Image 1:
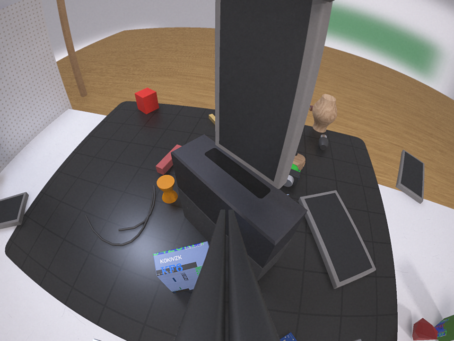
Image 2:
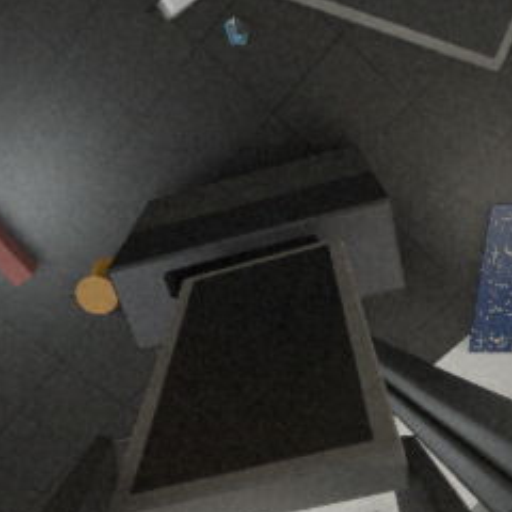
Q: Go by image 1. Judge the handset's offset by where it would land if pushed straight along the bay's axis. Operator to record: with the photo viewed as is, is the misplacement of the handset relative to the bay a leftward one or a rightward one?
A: Rightward
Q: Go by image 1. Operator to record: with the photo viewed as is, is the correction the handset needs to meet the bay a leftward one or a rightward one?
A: Leftward
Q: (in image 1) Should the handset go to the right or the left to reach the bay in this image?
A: The left
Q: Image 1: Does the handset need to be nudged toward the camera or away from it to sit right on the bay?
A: Away from it
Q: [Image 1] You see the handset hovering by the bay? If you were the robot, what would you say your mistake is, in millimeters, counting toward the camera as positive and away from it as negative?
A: +4.9 mm
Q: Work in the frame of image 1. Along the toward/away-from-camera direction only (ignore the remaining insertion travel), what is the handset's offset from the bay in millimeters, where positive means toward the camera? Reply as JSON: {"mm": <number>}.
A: {"mm": 4.9}
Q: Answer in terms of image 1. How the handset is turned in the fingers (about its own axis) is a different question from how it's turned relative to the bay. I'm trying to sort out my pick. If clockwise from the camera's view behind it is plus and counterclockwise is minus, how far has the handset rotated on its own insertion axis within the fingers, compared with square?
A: -16.7°
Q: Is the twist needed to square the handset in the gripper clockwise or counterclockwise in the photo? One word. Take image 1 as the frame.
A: clockwise
